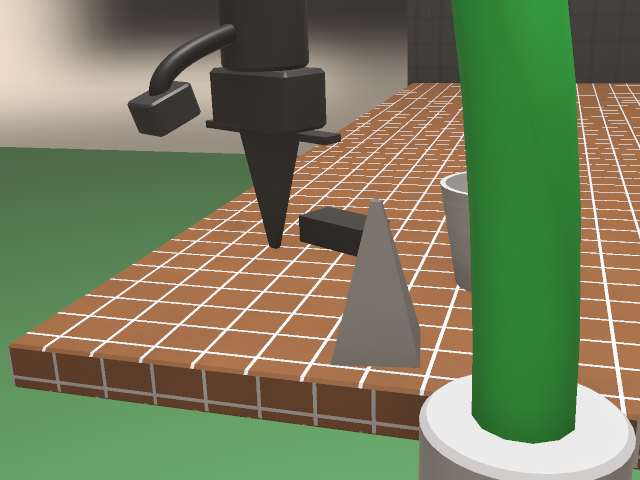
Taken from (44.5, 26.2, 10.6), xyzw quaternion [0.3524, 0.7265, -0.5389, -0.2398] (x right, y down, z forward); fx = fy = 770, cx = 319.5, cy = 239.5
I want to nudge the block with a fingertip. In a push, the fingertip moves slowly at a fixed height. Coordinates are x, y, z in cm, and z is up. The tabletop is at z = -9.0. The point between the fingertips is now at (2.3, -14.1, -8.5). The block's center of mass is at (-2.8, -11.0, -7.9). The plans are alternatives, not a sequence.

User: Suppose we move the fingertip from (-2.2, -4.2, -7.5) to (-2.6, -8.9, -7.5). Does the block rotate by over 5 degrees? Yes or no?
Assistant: No

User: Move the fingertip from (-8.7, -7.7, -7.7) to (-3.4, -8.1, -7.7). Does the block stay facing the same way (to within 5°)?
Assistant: No.

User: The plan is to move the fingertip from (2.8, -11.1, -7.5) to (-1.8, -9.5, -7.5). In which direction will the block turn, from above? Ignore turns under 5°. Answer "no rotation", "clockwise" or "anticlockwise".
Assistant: anticlockwise

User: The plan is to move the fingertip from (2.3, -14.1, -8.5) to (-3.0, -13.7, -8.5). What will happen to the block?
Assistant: It slides, and turns clockwise by about 25° (seen from above).

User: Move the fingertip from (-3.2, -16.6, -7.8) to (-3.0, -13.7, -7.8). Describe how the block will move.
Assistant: It slides along with almost no turn.

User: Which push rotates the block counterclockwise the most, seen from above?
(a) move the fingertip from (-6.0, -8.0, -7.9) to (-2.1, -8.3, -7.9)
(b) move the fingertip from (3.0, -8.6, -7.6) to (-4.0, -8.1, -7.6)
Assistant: (b)

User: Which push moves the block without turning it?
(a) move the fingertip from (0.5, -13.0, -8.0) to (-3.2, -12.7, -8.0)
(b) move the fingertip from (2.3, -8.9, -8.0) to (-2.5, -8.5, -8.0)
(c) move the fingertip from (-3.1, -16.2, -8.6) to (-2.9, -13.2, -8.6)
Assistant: (c)

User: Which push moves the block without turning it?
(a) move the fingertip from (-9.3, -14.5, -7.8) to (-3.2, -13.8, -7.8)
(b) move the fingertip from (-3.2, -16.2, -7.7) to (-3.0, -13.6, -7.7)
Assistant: (b)

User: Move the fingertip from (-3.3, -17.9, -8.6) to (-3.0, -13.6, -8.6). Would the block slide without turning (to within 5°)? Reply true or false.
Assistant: true

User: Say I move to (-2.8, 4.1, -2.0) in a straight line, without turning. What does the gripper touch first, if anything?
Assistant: The cup

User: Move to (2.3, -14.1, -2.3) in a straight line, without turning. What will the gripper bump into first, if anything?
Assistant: Nothing
